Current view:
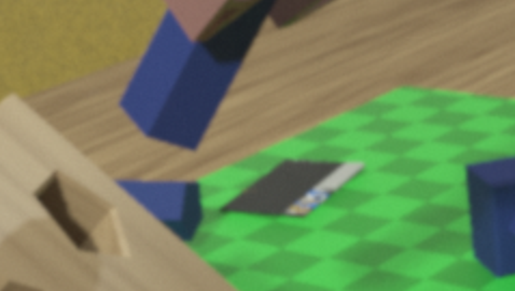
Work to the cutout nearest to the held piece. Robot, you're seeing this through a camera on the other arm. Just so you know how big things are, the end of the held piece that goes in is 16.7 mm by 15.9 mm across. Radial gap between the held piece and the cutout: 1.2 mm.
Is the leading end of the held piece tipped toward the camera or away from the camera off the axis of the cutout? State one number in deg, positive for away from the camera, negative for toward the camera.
0
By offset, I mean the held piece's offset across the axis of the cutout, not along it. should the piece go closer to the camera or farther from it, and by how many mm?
closer to the camera, 11.0 mm
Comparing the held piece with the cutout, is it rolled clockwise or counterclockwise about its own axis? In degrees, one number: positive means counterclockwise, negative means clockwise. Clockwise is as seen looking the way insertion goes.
-20
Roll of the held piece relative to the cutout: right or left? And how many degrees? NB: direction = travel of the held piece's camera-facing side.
Left, 20 deg
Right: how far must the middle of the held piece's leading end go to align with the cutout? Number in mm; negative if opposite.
-0.4
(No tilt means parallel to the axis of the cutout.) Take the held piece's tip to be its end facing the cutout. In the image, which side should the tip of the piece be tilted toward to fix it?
Left
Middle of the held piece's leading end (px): [161, 123]
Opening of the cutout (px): [83, 214]
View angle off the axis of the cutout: 63 deg
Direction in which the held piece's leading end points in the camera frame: [-0.45, 0.88, 0.18]
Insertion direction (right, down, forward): [-0.60, 0.77, 0.21]
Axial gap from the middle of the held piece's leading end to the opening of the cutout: 18.3 mm
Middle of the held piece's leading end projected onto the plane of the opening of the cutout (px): [102, 194]
